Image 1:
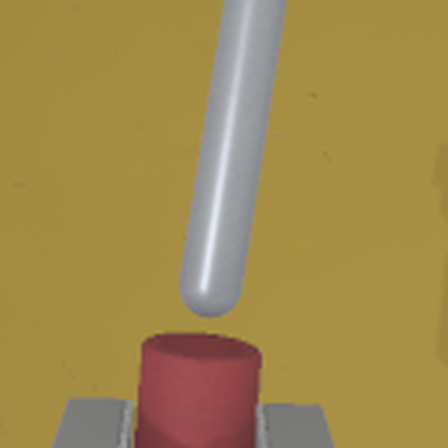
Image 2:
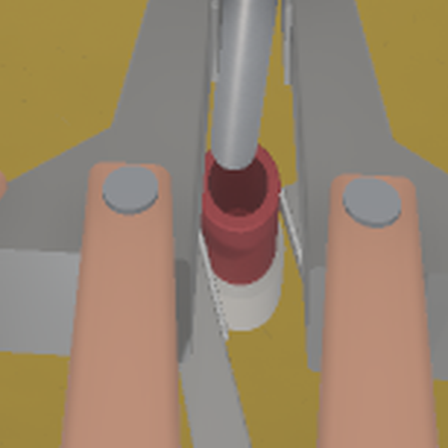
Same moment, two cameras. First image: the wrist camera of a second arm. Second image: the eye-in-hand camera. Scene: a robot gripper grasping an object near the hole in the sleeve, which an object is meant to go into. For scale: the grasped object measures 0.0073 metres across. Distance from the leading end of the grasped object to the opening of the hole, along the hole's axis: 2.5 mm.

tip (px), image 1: (205, 316)
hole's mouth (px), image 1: (202, 345)
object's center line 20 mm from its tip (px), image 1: (232, 143)
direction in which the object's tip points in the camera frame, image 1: [-0.16, 0.98, -0.10]
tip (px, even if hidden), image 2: (232, 153)
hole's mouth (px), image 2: (238, 182)
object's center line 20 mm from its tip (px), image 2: (239, 90)
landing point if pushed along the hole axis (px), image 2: (232, 159)
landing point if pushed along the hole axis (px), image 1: (203, 339)
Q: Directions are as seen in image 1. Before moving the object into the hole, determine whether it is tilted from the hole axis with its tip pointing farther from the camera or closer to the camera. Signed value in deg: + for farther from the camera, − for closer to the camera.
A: -4
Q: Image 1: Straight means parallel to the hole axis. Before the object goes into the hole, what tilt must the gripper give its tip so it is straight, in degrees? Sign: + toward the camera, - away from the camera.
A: -4°
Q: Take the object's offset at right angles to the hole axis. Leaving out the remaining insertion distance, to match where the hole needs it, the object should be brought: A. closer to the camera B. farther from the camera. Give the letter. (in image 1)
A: A
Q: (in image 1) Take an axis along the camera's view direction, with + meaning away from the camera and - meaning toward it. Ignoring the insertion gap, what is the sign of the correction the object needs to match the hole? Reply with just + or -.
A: -
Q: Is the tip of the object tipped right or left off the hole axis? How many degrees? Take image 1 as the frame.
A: 5° left
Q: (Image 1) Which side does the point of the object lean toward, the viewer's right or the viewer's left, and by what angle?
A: The viewer's left, 5°
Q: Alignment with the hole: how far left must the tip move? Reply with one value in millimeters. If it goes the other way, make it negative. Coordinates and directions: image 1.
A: 0
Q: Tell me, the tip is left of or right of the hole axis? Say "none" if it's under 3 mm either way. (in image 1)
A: none
